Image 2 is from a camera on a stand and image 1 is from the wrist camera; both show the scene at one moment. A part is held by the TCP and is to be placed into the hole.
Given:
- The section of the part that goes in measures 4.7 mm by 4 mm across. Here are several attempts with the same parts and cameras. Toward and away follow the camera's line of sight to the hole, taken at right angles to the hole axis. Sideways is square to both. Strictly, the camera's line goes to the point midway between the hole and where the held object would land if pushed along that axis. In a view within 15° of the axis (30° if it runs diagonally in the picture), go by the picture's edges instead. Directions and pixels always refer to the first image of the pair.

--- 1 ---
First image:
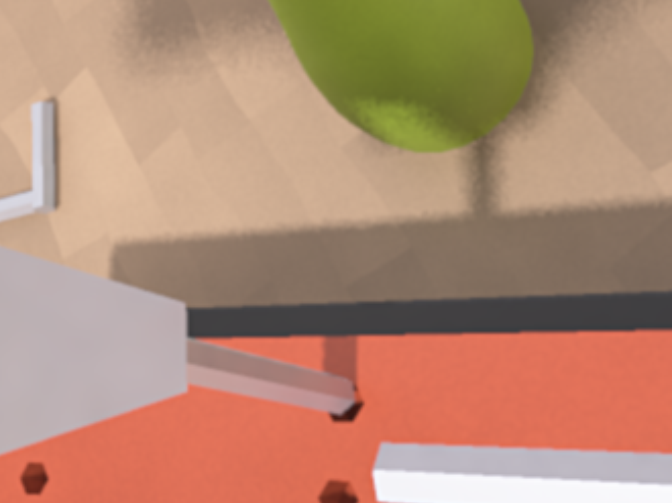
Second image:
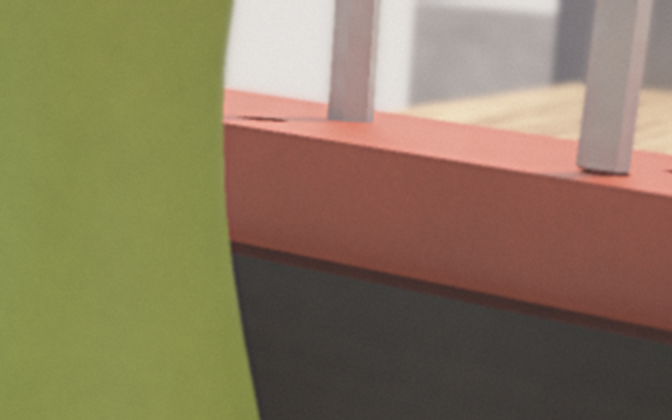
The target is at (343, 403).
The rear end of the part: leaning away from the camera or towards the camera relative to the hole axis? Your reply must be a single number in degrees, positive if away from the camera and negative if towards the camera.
1

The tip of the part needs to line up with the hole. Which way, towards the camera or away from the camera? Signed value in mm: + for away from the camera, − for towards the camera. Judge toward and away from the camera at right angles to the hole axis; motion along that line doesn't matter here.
-0.8

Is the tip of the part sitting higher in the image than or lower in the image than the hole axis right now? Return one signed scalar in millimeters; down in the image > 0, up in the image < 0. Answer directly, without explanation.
-0.8
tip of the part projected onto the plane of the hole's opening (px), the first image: (339, 395)
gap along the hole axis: 0.2 mm

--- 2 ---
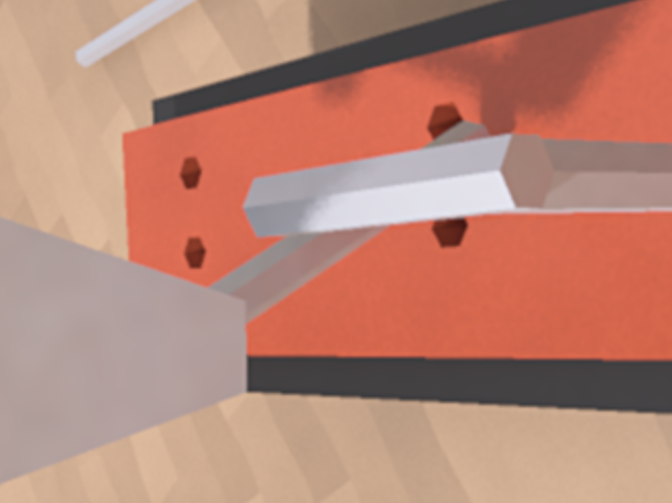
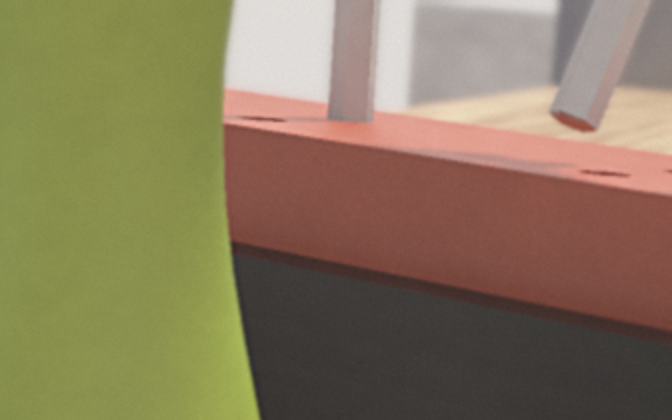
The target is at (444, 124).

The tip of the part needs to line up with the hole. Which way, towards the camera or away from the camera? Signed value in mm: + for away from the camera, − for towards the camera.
7.2

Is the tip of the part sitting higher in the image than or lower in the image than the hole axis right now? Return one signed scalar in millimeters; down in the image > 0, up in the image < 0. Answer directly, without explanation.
1.5
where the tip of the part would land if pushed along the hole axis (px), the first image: (498, 140)
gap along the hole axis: 3.5 mm

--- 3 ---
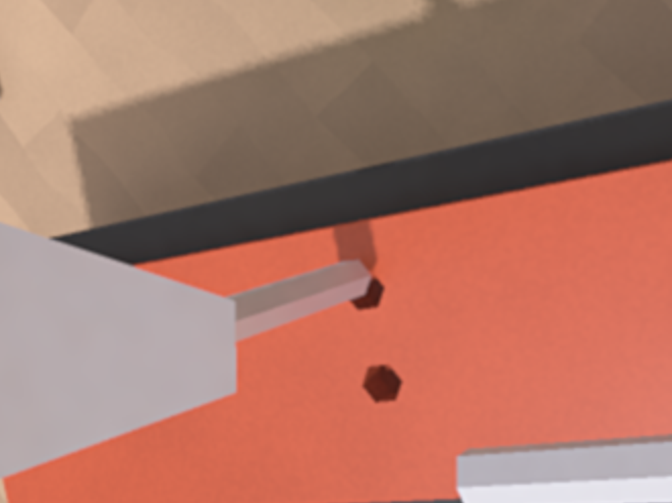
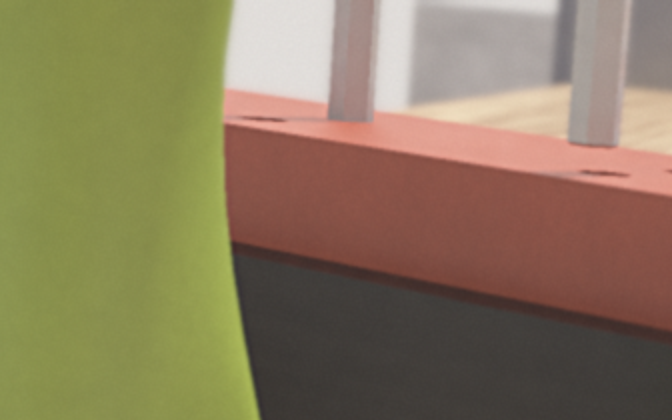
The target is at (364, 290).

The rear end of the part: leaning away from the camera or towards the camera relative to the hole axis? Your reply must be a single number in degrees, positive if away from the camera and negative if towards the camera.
0

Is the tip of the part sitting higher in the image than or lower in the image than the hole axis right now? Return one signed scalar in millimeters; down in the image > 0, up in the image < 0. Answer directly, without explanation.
-1.8
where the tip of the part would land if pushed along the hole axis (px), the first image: (360, 275)
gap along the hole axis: 2.3 mm

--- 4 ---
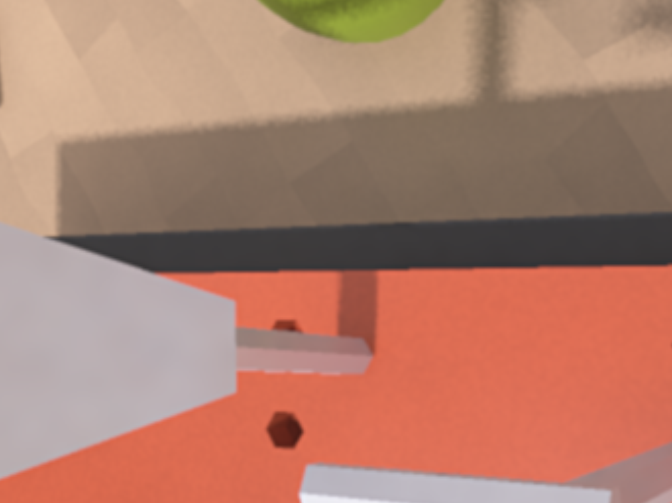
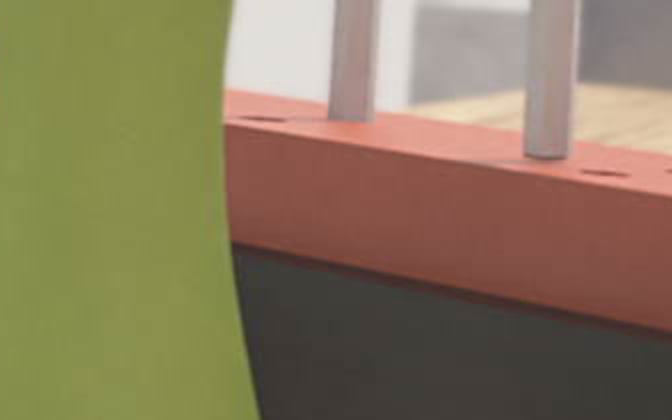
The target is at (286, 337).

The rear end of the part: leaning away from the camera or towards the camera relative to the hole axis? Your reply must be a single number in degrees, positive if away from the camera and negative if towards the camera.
0

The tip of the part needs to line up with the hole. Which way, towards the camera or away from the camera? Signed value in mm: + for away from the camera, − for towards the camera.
8.7

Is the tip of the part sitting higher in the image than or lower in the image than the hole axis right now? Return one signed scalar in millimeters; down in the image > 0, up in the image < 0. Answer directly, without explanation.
2.3
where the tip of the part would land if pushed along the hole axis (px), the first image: (355, 356)
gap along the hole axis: 0.4 mm

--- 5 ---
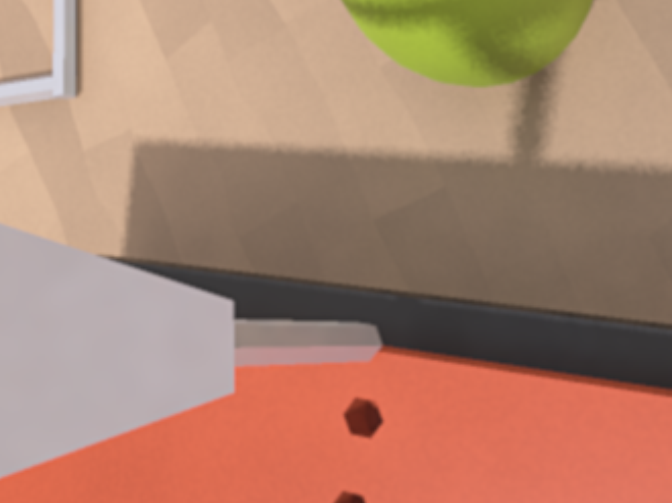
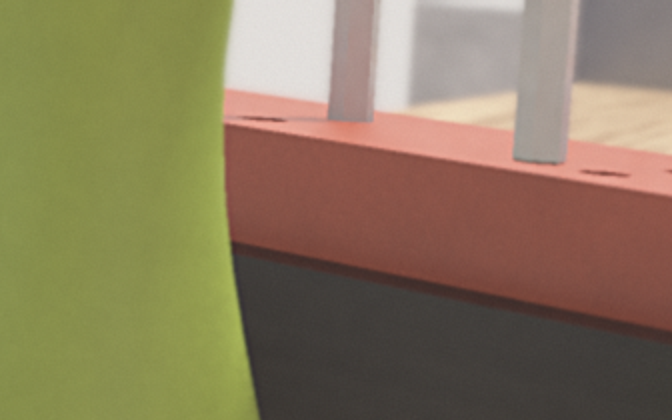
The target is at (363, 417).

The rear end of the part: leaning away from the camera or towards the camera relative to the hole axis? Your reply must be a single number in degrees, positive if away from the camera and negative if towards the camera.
0

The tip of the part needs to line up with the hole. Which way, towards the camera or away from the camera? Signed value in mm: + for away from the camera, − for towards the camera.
1.3

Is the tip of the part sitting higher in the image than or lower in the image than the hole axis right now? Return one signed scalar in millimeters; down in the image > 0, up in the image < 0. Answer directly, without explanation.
-8.7
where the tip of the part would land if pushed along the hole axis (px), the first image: (367, 341)
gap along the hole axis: 1.0 mm

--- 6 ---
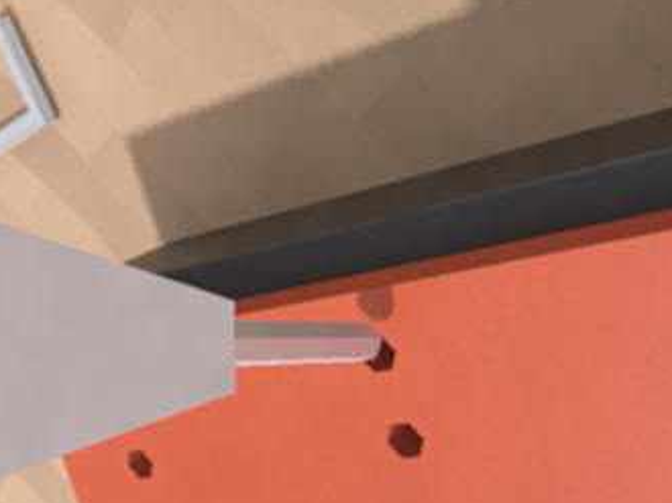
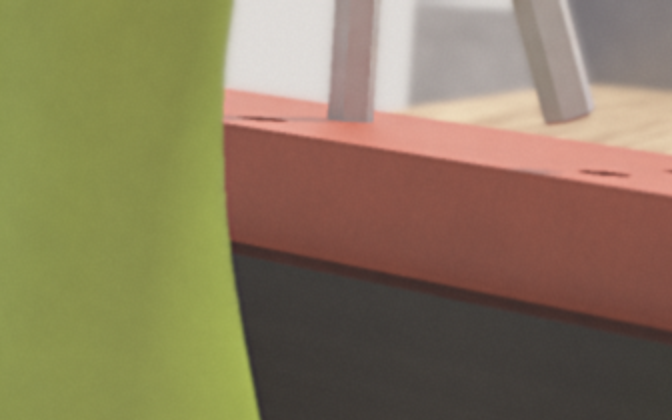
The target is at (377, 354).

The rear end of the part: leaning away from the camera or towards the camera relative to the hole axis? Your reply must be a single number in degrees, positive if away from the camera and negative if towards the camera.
-16

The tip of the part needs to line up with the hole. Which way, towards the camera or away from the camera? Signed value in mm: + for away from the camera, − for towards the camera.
2.6

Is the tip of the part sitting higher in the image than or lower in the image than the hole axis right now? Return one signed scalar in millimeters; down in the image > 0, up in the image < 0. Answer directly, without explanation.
-2.1
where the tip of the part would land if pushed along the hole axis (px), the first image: (382, 329)
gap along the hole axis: 4.4 mm
